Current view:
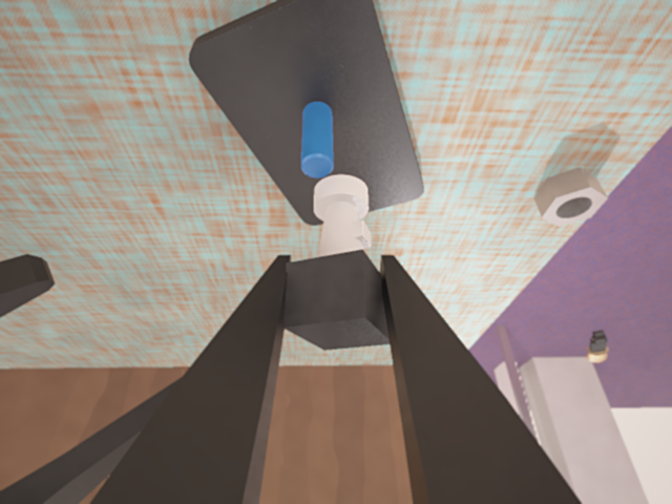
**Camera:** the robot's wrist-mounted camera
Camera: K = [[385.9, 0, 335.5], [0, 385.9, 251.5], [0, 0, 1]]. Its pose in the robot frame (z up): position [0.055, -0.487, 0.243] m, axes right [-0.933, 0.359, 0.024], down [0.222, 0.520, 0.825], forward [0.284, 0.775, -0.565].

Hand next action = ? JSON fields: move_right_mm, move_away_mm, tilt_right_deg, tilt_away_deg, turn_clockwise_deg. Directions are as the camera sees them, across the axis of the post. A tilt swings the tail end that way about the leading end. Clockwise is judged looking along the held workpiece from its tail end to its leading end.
{"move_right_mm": -8.3, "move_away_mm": -10.6, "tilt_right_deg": 1, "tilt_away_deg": -7, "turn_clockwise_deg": 0}
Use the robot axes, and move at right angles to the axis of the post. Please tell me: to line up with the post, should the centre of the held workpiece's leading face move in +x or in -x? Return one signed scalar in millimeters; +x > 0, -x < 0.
3.9
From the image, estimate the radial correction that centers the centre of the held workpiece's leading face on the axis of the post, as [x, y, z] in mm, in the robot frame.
[3.9, -12.9, 0.0]
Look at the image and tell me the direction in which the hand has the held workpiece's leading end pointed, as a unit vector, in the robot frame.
[-0.07, -0.11, -0.99]
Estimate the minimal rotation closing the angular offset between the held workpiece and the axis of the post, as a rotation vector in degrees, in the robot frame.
[6, -4, 0]
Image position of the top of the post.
(317, 167)
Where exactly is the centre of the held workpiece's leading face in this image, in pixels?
(340, 191)
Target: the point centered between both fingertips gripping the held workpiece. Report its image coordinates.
(335, 264)
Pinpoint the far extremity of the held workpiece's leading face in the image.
(340, 206)
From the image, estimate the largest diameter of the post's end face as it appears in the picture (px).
28
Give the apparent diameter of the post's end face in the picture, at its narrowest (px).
21
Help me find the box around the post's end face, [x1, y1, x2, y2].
[303, 157, 331, 177]
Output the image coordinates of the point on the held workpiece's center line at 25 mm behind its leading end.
(341, 251)
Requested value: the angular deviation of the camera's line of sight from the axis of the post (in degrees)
43
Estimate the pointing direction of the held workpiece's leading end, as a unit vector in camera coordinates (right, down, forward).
[0.00, -0.89, 0.46]
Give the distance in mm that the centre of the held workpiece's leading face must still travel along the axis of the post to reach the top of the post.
1.3 mm
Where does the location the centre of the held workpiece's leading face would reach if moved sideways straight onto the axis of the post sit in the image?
(317, 170)
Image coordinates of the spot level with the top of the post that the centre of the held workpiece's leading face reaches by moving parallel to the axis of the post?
(340, 188)
